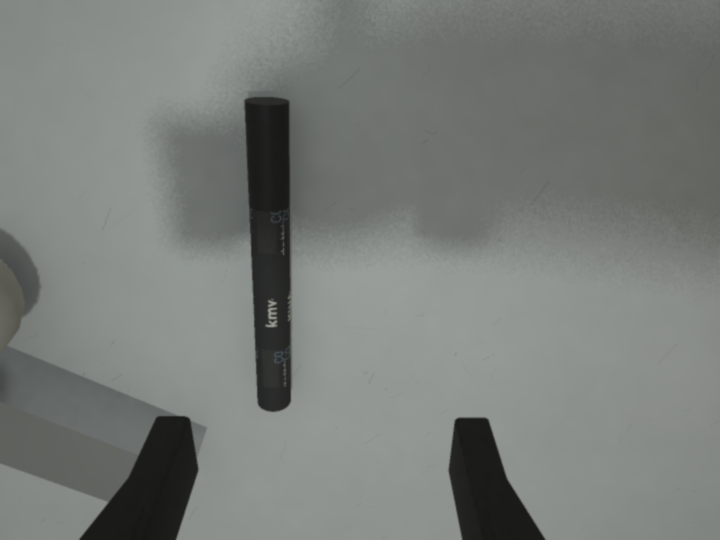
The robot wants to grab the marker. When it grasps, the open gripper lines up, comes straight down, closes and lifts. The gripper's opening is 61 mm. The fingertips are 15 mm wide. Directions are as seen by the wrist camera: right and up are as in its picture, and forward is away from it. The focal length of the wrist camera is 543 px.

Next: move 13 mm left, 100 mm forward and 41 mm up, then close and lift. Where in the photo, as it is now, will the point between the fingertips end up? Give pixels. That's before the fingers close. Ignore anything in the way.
[308, 272]

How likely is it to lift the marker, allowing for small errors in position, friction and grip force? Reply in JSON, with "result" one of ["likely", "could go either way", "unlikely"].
{"result": "could go either way"}
